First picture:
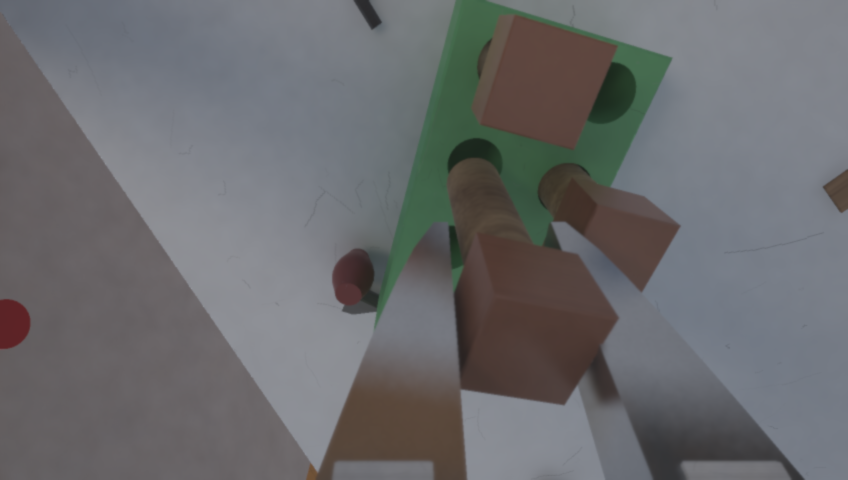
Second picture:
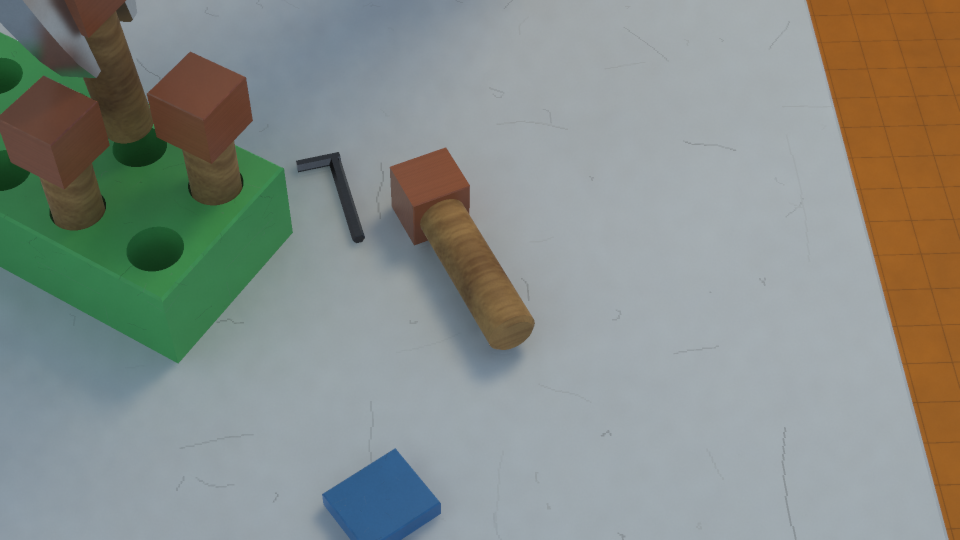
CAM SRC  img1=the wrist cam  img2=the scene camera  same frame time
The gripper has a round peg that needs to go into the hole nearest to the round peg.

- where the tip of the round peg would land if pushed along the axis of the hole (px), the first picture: [470, 174]
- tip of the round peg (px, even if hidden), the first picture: [472, 181]
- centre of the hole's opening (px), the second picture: [139, 146]
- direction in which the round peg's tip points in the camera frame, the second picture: [0.06, 0.59, 0.80]
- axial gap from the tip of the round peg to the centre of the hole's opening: 9 mm
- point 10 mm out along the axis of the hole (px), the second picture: [136, 131]
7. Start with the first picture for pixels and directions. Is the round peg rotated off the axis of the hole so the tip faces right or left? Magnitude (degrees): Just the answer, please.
left, 1 deg
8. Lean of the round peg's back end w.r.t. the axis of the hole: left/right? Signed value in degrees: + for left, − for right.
-1
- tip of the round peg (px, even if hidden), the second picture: [129, 127]
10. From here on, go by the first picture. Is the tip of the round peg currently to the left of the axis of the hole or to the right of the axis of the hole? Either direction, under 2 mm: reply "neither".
left
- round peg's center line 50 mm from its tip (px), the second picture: [100, 47]
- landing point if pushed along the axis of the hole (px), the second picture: [133, 141]
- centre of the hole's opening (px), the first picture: [475, 165]
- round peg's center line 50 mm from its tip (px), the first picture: [493, 241]
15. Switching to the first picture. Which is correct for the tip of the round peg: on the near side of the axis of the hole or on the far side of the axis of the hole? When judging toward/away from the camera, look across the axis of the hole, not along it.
far side
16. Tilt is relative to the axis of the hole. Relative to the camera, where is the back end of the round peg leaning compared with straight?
Away from the camera
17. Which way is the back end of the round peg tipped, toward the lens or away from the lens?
Away from the lens
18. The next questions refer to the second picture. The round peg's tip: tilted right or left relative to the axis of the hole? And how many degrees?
right, 4 deg
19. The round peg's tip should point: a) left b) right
a
